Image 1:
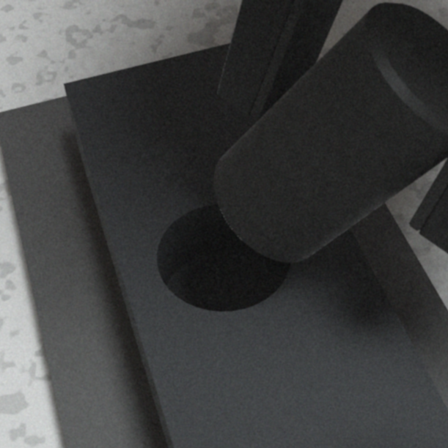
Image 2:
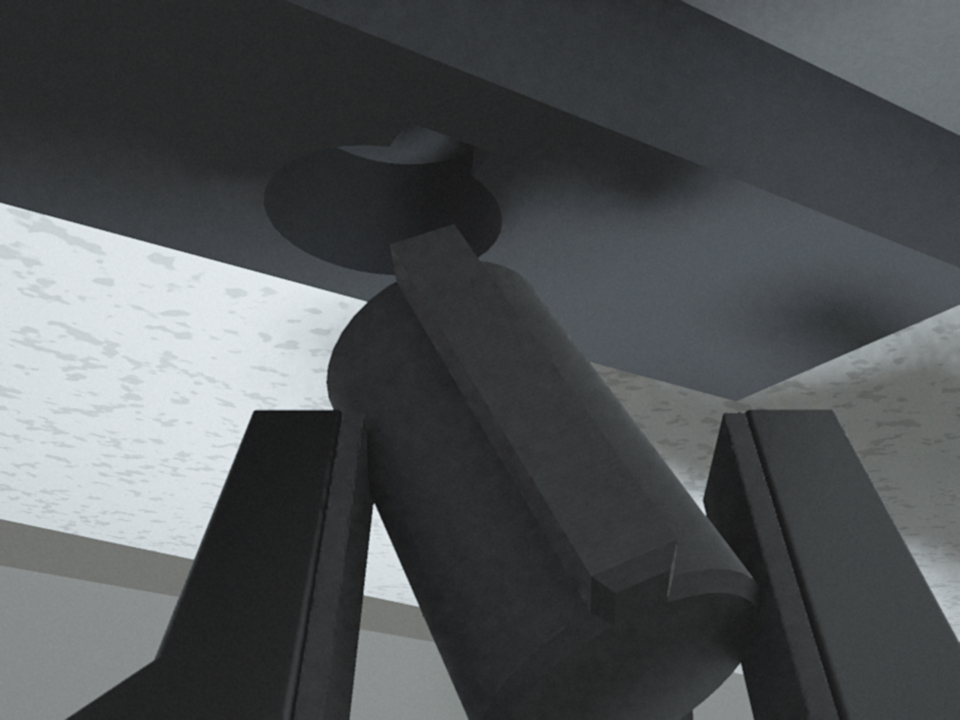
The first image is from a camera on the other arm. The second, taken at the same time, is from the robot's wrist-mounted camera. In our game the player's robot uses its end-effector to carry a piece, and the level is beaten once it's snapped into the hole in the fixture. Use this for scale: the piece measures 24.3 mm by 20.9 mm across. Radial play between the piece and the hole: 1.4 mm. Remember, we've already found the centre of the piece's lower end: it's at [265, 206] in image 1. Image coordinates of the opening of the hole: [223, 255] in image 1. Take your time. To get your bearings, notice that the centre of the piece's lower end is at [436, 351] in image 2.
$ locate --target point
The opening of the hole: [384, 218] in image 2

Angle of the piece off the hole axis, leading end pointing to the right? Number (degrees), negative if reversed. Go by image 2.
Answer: -23
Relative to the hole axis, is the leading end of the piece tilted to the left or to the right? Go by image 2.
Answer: Left
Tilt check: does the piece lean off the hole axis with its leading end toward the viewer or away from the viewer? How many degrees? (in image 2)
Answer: Away, 27°
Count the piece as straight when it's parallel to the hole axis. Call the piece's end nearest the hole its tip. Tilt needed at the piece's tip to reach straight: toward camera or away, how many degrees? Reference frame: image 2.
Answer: Toward, 27°
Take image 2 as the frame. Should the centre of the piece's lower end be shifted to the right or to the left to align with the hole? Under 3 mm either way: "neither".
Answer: Left
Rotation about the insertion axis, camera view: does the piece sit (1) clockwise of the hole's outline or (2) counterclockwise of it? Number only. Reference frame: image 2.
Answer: 2
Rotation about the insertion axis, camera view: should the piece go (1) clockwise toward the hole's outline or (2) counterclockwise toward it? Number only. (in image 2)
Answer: 1
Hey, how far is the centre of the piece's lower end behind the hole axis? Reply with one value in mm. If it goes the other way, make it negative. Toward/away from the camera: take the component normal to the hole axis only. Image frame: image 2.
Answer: -4
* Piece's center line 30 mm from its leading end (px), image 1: [404, 88]
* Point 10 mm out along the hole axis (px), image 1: [222, 219]
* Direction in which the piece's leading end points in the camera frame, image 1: [-0.50, 0.44, 0.75]
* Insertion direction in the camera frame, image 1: [0.08, 0.56, 0.82]
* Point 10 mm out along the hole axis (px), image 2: [374, 307]
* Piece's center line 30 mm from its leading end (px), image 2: [595, 623]
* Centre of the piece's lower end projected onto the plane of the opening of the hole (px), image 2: [446, 202]
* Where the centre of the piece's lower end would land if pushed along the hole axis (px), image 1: [262, 264]
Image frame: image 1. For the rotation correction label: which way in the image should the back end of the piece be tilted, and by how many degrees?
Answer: Left, 34°
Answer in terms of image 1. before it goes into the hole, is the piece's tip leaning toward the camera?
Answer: no
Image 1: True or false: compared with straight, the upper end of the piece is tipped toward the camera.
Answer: True
